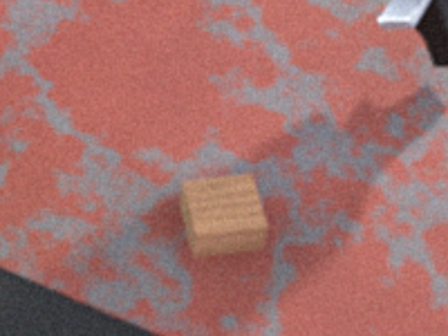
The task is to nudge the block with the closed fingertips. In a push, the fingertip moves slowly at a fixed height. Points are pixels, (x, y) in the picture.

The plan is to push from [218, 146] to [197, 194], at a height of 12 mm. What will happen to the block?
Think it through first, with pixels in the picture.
In the picture, it goes mostly down.
The center of mass is at [222, 215]. Projected to the push's height, it's at [223, 211].
The push's line passes left of the center of mass.
Pushing down, left of the center of mass, turns it counterclockwise.
Answer: It slides, and turns counterclockwise by about 30° (seen from above).
